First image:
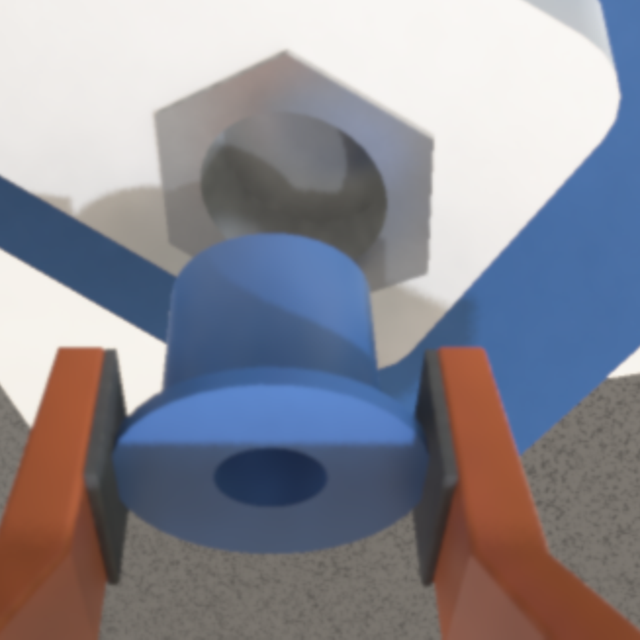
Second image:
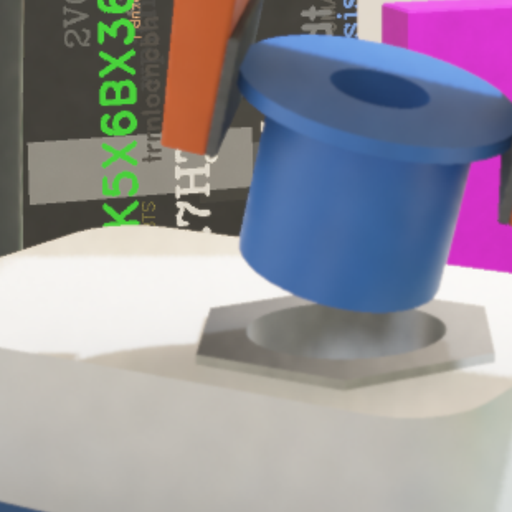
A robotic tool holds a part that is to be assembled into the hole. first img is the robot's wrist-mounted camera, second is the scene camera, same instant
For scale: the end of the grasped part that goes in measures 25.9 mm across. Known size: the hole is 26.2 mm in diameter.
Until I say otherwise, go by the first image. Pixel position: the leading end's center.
(271, 301)
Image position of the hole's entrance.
(291, 195)
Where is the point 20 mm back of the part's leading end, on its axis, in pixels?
(270, 446)
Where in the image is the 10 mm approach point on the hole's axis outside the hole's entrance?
(275, 240)
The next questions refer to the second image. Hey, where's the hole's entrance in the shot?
(346, 329)
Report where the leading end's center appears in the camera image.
(340, 262)
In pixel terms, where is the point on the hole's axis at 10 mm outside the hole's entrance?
(345, 254)
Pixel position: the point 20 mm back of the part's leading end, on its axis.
(373, 116)
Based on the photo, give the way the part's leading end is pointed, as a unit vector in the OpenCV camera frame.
[-0.21, 0.93, 0.31]
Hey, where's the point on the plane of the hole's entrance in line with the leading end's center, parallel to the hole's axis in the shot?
(340, 349)
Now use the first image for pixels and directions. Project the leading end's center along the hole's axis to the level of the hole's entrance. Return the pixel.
(289, 247)
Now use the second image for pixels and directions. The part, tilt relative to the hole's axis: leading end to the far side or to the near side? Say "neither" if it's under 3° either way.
Far side
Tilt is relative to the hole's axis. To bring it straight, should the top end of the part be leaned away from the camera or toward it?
Lean it 11 degrees away from the camera.
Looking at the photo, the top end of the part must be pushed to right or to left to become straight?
left
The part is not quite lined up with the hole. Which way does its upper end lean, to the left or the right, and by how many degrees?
To the right, 12°
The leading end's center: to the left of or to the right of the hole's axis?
Left
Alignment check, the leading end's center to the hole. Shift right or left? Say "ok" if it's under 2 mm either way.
ok
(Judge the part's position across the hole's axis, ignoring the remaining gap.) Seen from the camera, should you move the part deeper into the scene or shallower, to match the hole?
Deeper
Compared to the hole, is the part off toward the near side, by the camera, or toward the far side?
Toward the near side, 9.0 mm.
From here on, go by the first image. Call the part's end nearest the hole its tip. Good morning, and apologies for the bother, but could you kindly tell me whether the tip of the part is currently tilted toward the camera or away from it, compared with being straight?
Toward
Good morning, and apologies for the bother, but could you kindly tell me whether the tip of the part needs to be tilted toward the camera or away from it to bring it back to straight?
Away
